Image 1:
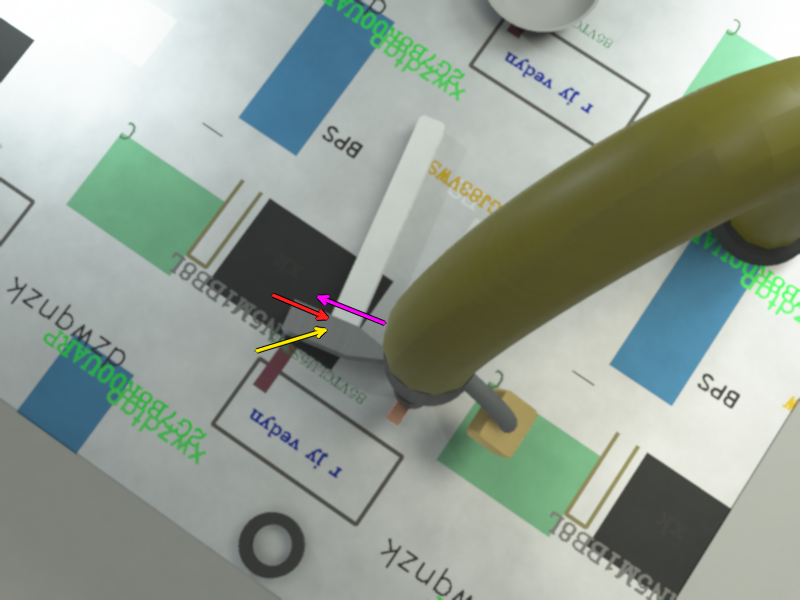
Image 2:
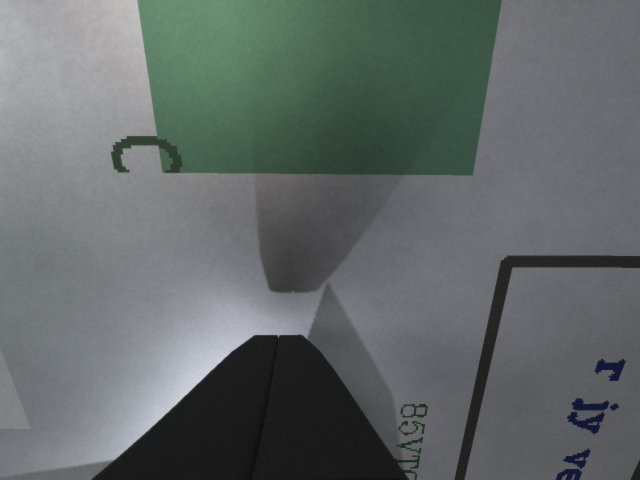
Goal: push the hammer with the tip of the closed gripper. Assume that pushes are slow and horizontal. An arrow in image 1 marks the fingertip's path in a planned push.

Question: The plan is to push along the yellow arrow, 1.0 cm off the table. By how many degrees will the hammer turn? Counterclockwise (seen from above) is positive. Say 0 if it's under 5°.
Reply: -22

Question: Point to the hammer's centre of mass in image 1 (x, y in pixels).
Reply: [340, 322]
